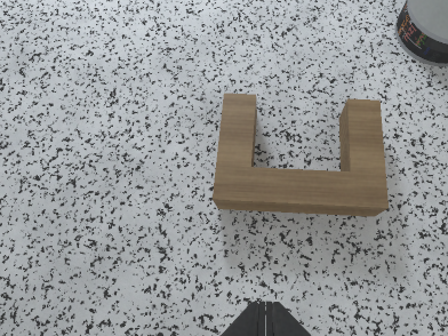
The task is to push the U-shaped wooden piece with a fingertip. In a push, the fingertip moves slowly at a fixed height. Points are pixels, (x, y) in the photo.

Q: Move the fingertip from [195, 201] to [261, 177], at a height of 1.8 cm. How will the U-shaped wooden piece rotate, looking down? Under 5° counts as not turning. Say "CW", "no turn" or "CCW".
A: no turn
